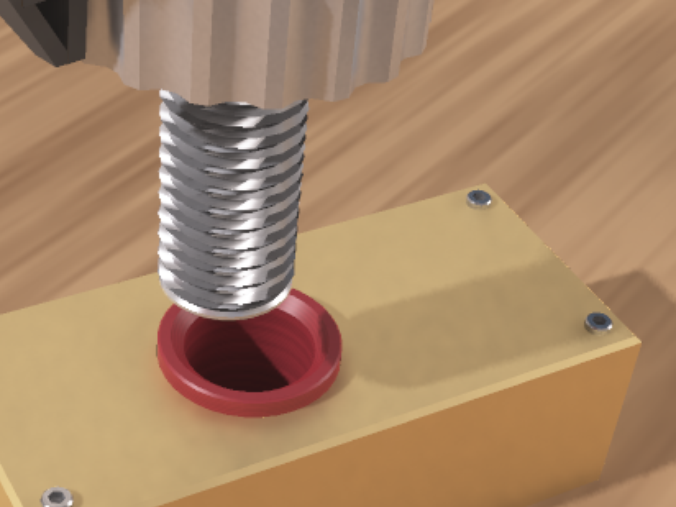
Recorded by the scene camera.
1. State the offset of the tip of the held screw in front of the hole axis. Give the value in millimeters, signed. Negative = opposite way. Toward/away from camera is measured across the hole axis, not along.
10.0
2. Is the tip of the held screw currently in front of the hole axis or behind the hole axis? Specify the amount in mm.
10.0 mm in front
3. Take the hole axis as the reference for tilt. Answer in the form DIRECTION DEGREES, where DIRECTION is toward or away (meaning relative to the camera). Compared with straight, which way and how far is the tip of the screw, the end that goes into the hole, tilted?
toward 2
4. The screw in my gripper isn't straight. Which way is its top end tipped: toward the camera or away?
Away from the camera.
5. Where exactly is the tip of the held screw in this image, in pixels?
[225, 280]
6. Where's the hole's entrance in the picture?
[250, 336]
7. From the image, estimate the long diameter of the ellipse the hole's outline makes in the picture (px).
132
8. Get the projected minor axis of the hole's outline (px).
88
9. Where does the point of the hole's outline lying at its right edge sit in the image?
[316, 341]
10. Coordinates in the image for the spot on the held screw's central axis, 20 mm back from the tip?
[231, 163]
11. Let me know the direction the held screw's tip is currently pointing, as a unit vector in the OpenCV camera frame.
[-0.08, 0.74, 0.67]
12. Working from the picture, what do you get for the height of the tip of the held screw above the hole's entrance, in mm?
19.6
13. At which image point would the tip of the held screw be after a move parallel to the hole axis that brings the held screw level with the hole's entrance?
[220, 378]
